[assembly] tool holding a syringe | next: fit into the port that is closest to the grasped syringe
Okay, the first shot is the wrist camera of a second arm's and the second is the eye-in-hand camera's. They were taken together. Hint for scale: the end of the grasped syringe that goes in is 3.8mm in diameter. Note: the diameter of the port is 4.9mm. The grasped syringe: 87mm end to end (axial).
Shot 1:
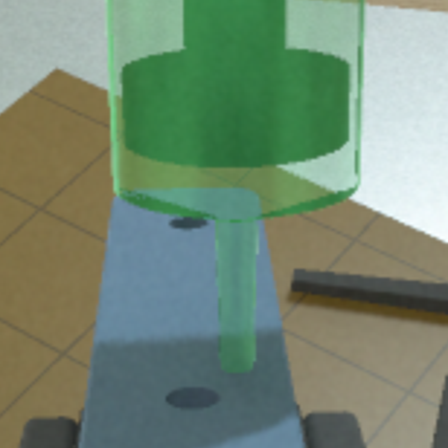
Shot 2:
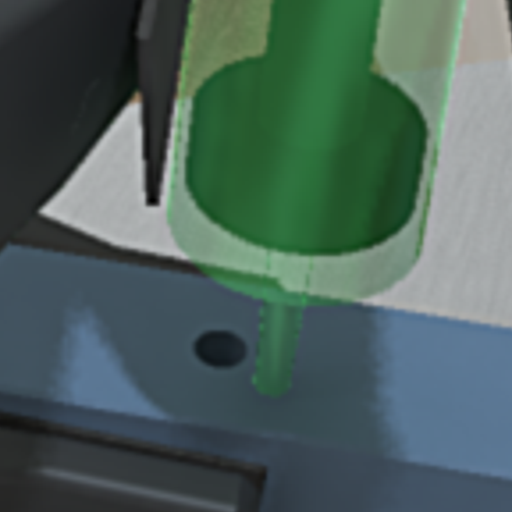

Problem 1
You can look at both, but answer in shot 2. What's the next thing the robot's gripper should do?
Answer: Move the syringe 5 mm left and 4 mm away from the camera. Then slide it straight in.
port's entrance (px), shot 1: [192, 397]
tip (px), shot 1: [237, 366]
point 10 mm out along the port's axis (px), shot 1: [190, 292]
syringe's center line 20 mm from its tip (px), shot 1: [235, 153]
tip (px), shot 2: [271, 383]
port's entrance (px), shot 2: [220, 348]
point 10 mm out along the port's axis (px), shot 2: [232, 258]
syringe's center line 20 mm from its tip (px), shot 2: [299, 193]
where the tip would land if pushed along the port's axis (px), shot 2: [270, 390]
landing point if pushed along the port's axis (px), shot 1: [237, 374]
